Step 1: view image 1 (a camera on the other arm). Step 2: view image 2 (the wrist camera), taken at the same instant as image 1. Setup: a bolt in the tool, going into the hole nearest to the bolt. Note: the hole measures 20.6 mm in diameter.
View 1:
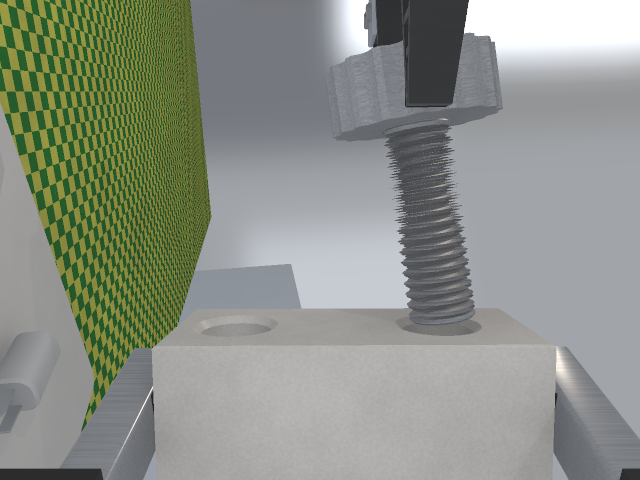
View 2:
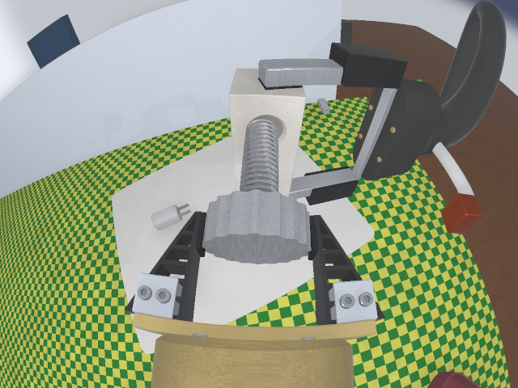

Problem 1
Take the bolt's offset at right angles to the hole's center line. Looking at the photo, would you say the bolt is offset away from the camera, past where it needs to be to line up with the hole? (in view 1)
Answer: Yes
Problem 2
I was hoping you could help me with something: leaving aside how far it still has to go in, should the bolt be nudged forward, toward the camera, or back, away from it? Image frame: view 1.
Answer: forward
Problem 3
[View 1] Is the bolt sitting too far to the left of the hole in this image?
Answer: No
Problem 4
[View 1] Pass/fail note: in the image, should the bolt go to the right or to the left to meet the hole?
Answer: To the left
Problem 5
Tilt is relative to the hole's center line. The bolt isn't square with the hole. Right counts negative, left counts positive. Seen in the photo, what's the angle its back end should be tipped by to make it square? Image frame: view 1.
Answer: -8°
